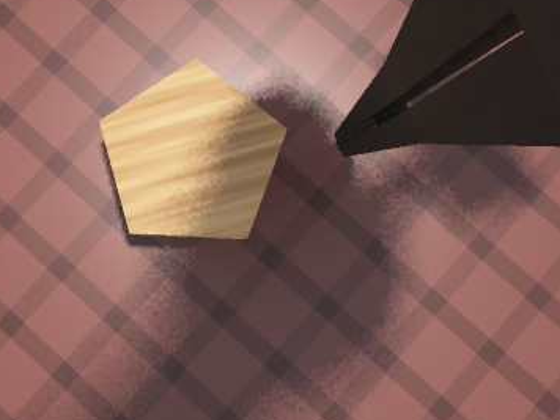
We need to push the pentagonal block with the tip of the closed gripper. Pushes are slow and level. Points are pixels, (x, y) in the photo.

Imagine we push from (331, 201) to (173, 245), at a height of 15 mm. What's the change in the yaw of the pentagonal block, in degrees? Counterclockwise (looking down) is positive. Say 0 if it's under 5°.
-38

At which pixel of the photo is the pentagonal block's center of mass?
(191, 160)

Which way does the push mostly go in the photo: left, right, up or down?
left
